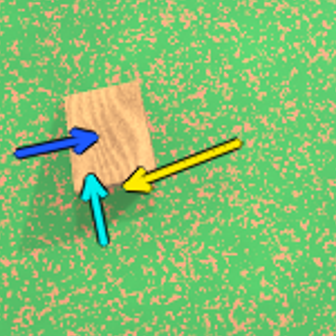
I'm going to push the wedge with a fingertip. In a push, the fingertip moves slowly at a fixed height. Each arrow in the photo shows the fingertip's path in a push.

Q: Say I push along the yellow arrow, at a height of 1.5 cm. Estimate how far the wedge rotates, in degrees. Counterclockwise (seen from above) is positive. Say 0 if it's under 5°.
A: -37
